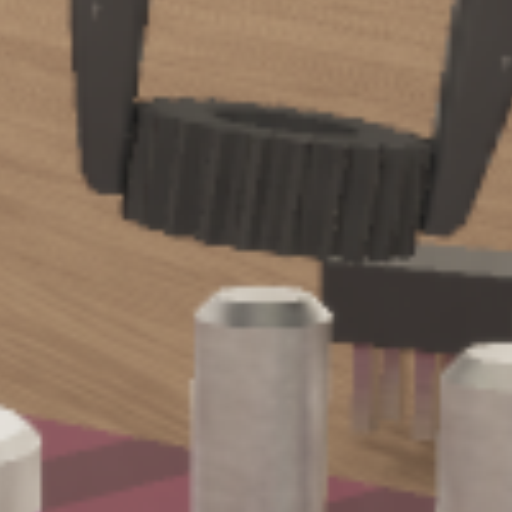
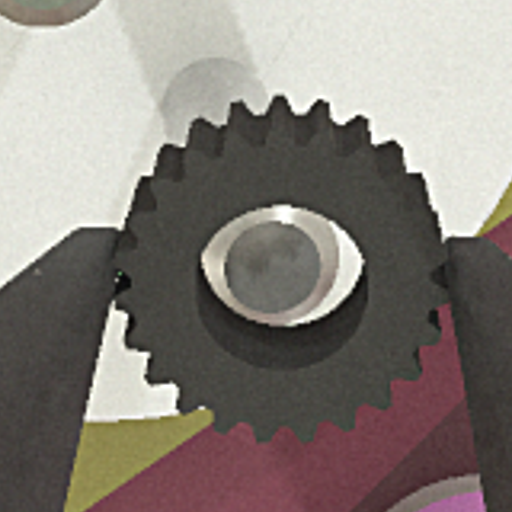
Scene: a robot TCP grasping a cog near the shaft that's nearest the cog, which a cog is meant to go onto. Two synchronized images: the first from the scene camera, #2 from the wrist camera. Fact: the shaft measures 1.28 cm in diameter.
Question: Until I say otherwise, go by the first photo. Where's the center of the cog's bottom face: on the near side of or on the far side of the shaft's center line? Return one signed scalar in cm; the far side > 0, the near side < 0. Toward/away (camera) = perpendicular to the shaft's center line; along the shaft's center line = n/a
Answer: -0.39

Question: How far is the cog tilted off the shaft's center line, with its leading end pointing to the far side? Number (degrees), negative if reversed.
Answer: -1

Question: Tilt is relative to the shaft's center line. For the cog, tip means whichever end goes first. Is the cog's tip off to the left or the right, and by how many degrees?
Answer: The left, 7°
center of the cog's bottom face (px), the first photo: (266, 232)
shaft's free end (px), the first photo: (263, 294)
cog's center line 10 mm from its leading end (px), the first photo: (283, 124)
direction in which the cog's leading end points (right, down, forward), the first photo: [-0.12, 0.95, 0.28]
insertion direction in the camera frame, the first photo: [0.01, 0.96, 0.29]
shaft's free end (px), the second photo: (272, 267)
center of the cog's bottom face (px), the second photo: (282, 248)
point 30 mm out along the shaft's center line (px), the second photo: (319, 396)
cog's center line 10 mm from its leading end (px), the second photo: (281, 288)
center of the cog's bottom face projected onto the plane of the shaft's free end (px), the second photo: (273, 226)
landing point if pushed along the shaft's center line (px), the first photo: (265, 302)

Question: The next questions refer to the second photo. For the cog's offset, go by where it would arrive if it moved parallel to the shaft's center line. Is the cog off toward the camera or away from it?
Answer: toward

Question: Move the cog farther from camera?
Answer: Yes

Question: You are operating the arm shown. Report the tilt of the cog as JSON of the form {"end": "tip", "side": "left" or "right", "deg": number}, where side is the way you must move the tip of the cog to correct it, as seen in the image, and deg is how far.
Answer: {"end": "tip", "side": "left", "deg": 7}

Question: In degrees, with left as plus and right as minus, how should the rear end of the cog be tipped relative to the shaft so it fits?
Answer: -7°
